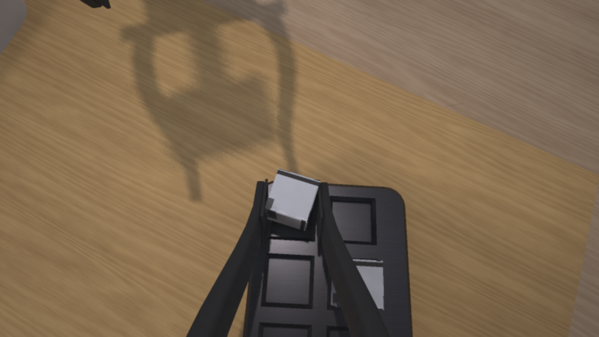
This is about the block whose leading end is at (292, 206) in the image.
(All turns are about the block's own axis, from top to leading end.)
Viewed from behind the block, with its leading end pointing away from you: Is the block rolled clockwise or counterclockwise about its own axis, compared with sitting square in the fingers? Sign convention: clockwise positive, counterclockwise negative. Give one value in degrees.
17
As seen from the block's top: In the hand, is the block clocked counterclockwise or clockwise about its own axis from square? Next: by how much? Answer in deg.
clockwise, 17 degrees
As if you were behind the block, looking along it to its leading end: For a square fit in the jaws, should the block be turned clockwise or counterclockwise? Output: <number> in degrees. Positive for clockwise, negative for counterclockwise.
-17
